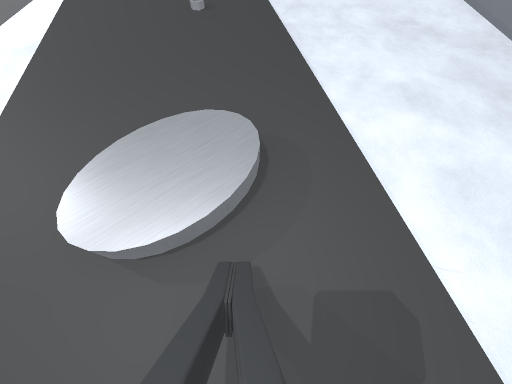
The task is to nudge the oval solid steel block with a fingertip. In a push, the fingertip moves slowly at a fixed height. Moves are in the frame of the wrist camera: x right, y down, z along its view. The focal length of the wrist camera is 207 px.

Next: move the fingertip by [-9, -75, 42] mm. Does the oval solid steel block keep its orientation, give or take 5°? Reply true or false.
false
